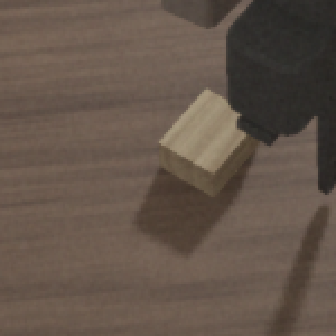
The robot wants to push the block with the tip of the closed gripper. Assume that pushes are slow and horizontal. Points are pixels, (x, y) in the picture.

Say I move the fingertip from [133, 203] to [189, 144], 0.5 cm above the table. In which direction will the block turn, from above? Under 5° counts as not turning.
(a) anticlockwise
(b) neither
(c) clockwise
c
